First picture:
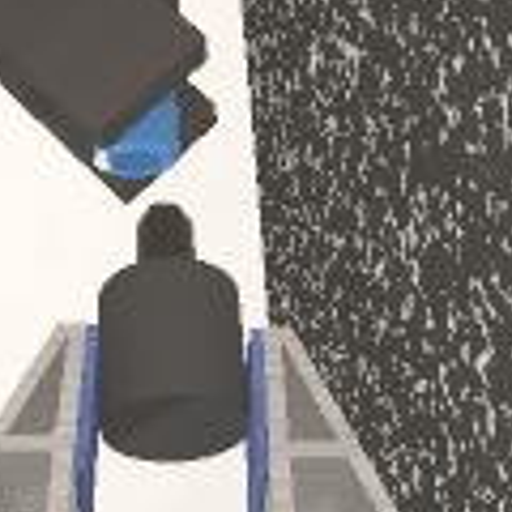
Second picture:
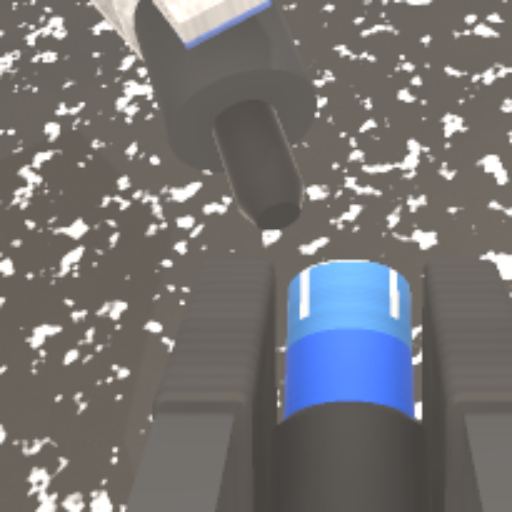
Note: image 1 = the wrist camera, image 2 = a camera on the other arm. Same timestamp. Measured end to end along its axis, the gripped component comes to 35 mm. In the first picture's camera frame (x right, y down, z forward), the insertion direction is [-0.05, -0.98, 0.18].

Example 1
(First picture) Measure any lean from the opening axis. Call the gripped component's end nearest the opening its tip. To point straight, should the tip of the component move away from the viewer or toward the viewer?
toward
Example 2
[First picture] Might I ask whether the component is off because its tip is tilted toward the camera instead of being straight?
No
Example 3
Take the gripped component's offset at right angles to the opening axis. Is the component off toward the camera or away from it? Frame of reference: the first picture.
toward
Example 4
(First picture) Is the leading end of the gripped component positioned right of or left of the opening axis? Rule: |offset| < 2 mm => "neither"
Right
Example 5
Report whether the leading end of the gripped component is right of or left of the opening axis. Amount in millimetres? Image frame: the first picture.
3.7 mm right
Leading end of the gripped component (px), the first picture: [163, 213]
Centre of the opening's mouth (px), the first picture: [136, 161]
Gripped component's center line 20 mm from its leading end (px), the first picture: [170, 329]
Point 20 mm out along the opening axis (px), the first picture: [141, 283]
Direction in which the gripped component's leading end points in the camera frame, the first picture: [-0.05, -0.87, 0.49]
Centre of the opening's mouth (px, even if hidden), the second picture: [349, 288]
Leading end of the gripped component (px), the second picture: [278, 216]
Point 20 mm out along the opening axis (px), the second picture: [349, 139]
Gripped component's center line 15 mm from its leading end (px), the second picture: [244, 122]
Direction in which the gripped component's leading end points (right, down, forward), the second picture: [0.32, 0.72, -0.62]
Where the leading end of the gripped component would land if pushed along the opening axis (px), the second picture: [274, 308]
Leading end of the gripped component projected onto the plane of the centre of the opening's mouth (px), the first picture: [160, 138]
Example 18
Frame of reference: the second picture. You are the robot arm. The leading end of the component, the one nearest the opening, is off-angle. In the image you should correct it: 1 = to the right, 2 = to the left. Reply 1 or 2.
2
